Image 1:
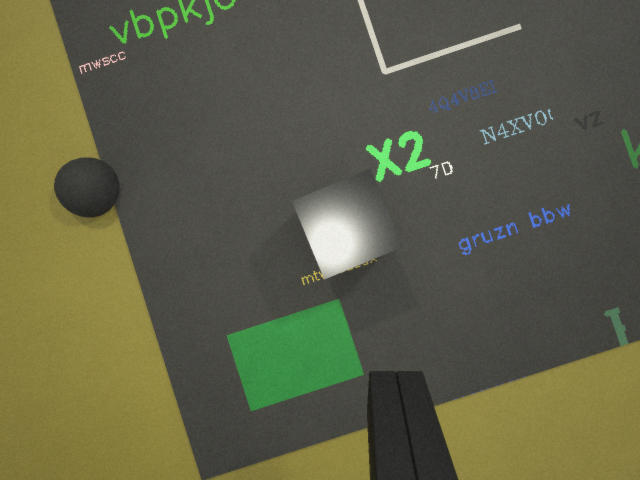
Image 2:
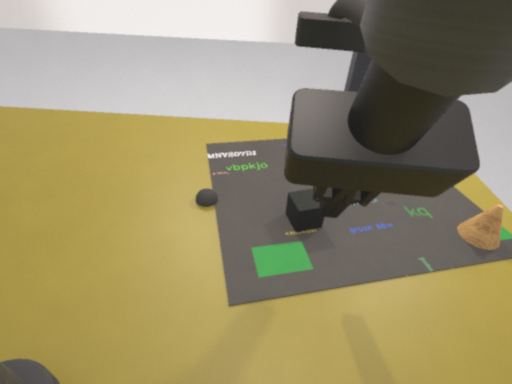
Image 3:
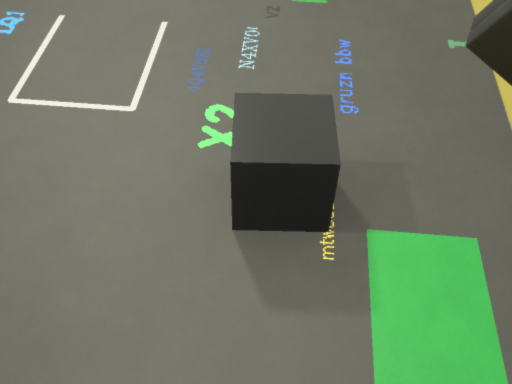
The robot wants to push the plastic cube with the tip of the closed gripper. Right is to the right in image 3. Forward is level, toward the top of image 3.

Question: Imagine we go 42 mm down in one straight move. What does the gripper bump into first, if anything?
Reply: Nothing
